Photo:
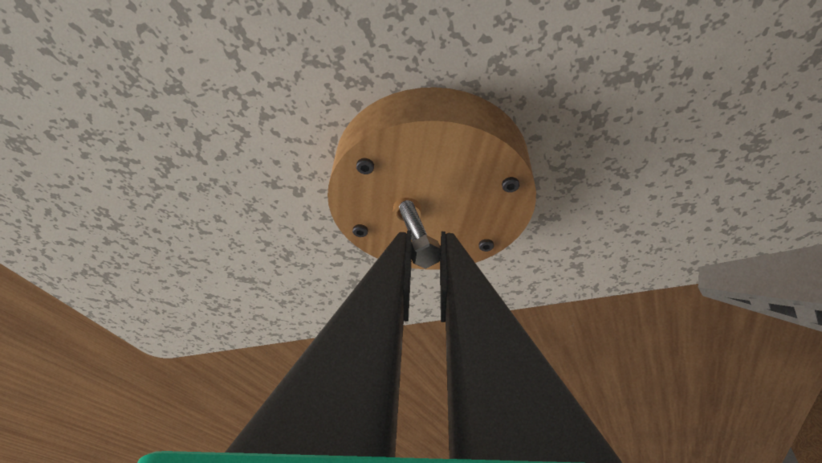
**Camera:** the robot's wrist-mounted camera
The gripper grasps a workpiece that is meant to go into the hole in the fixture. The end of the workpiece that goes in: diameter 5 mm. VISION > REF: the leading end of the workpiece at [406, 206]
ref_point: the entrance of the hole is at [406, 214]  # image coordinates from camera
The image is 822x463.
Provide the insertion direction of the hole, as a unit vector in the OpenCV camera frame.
[0.03, -0.75, 0.67]
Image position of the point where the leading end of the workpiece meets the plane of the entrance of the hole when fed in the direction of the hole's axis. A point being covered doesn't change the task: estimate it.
[407, 191]
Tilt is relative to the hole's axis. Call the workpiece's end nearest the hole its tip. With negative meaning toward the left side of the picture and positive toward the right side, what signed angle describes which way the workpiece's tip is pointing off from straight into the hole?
-14°
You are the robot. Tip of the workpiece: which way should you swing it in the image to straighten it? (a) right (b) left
a
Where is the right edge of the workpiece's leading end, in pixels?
[413, 205]
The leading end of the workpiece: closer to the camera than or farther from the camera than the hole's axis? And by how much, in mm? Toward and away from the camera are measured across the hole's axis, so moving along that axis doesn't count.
closer, 11.2 mm
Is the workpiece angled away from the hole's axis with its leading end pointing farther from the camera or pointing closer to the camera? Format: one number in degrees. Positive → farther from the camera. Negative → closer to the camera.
14
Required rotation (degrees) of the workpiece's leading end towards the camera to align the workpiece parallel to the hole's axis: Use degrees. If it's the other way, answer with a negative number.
14
